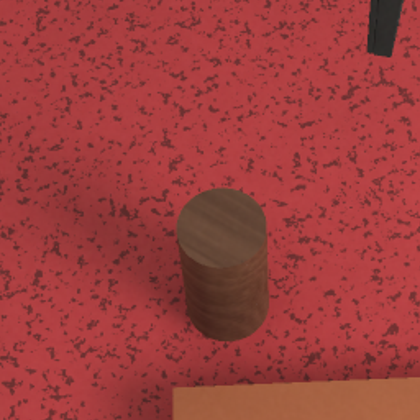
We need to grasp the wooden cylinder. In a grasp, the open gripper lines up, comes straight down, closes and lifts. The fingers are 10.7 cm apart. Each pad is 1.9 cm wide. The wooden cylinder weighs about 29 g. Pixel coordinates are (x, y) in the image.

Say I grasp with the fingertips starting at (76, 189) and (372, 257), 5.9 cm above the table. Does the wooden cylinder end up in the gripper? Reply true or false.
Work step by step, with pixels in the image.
Way in: clear.
The fingers overlap it by 0.4 cm from their tips.
Width at the pads: 3.0 cm
Once gripped, the pads press on it head-on.
Weight: about 29 g
Center of mass: (225, 267), 0.4 cm horizontally from the middle of where it's gripped
The pads can hold that.
Answer: true
